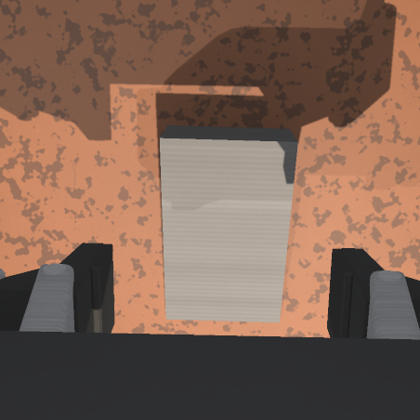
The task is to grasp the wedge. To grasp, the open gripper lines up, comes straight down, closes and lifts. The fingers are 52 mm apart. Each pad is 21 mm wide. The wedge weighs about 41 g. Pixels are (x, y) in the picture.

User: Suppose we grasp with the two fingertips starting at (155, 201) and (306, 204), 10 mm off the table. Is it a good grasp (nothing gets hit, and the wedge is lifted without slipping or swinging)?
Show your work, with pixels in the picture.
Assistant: Way in: clear.
The fingers overlap it by 11 mm from their tips.
Width at the pads: 42 mm
Once gripped, the pads press on it head-on.
Weight: about 41 g
Center of mass: (226, 207), 3 mm horizontally from the middle of where it's gripped
The pads can hold that.
Answer: Yes
